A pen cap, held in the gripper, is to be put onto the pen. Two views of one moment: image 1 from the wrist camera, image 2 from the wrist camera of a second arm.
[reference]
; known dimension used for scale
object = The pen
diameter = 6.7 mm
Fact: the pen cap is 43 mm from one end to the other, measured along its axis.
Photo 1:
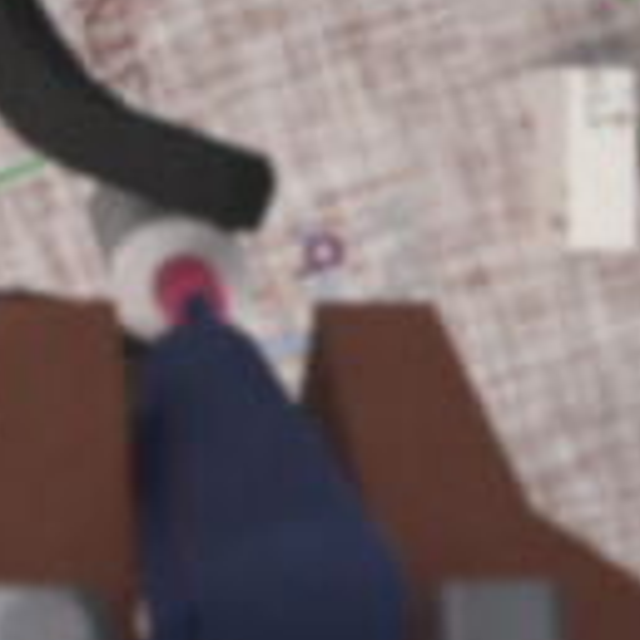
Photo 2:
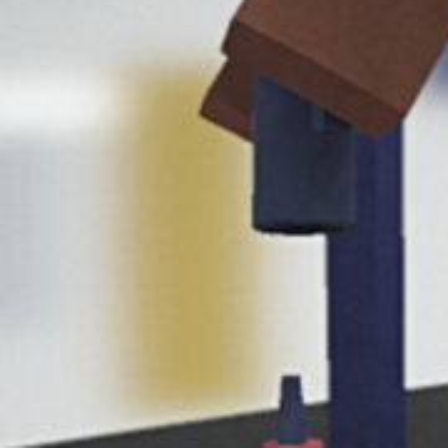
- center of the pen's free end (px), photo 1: [203, 324]
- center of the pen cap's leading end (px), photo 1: [202, 380]
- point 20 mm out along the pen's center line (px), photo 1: [235, 385]
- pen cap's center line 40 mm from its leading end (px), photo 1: [294, 594]
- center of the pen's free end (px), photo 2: [290, 375]
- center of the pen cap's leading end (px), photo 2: [303, 229]
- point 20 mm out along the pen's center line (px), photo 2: [289, 182]
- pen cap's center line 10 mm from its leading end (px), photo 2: [303, 134]
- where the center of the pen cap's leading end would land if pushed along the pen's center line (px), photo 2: [305, 375]
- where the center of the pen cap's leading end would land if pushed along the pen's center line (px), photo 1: [183, 336]
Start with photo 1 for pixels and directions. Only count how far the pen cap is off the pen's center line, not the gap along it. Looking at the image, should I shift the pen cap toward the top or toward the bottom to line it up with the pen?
Shift it toward the top of the image.
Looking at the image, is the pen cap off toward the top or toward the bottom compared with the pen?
It's off toward the bottom of the image.
